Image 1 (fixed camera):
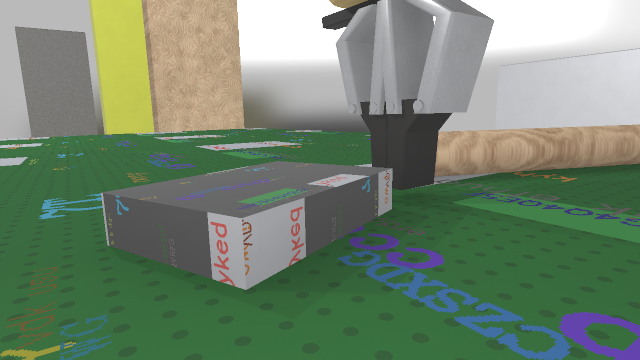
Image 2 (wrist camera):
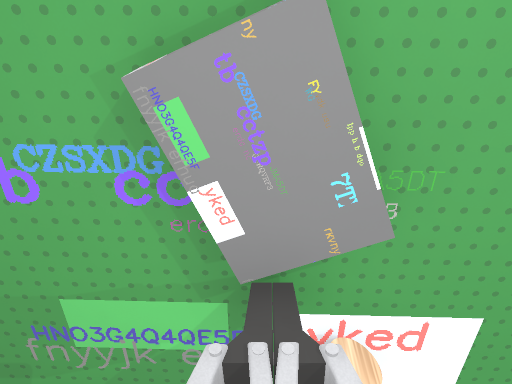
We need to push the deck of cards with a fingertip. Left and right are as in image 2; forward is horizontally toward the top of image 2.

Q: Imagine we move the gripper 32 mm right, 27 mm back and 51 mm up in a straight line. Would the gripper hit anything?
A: No.
